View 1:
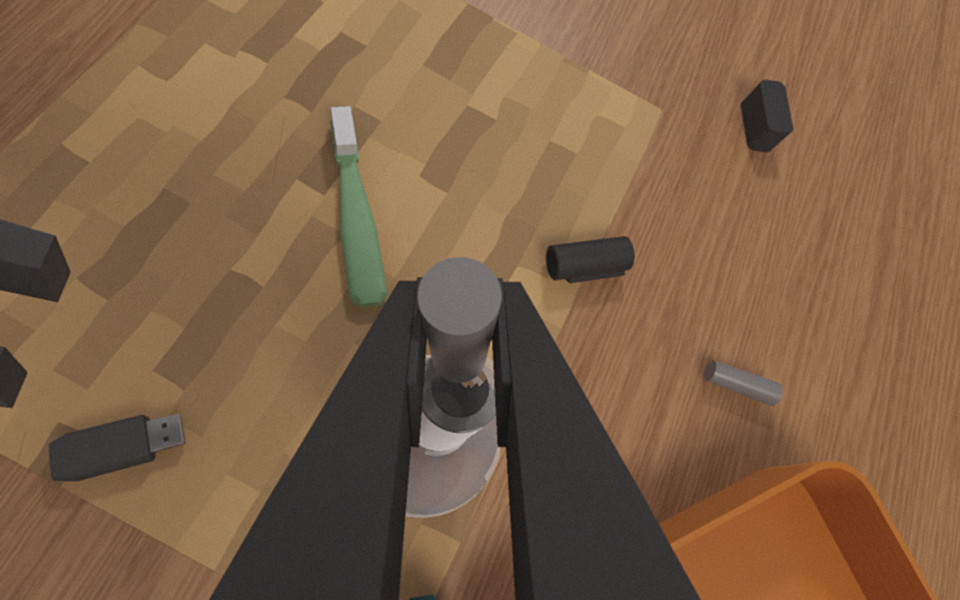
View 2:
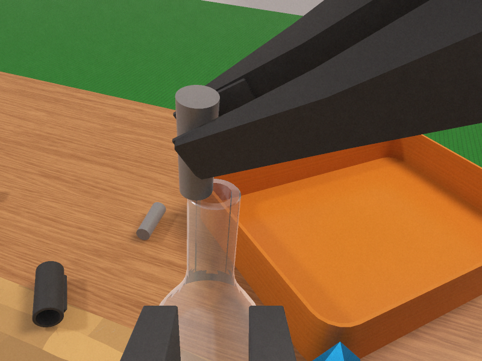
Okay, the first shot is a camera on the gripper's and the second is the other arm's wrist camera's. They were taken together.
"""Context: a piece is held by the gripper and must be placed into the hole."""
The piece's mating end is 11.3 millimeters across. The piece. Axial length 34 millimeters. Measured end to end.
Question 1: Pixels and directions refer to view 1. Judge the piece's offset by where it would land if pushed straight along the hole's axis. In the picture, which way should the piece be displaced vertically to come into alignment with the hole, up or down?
Down
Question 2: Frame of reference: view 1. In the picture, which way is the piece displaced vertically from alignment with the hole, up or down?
Up
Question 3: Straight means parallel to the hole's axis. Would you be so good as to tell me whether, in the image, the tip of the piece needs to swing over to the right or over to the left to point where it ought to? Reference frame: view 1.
It needs to swing 9° over to the left.
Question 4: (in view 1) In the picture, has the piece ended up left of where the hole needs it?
Yes
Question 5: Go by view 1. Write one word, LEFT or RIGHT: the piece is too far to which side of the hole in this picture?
LEFT
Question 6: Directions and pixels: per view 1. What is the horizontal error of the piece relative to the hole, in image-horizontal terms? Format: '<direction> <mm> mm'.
left 0.6 mm
